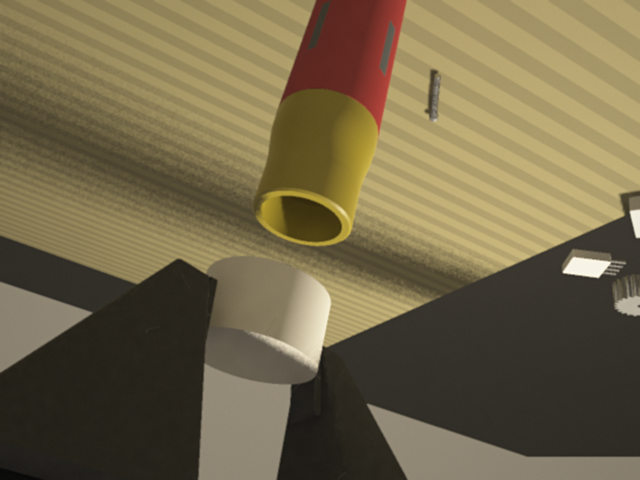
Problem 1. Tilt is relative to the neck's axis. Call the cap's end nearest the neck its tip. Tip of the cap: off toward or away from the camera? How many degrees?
Away, 5°
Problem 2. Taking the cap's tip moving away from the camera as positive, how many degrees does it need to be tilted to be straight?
-5°
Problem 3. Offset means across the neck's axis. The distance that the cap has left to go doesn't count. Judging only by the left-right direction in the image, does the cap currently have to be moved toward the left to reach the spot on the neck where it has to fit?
No
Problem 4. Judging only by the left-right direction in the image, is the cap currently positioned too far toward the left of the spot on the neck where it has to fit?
Yes
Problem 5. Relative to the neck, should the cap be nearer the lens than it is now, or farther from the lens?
Nearer
